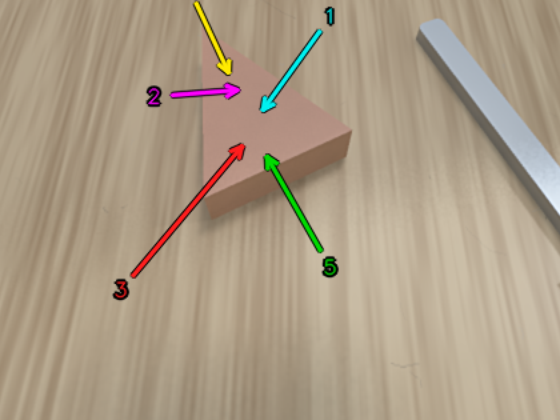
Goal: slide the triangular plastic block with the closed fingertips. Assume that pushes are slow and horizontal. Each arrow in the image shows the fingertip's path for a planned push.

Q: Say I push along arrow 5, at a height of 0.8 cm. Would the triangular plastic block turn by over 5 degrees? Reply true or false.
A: false

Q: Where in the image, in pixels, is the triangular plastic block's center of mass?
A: (253, 126)

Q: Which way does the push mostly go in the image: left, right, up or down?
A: up
